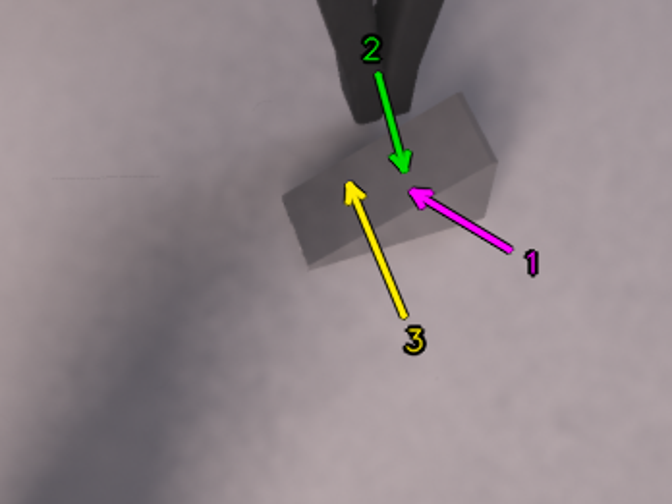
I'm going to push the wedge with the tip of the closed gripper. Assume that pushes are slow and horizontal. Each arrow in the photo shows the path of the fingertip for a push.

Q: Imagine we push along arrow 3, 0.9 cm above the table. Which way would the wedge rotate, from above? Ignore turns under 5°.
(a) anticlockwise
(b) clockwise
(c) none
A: b

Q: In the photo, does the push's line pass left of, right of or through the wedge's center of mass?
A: Left of it

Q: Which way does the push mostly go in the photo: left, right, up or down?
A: up
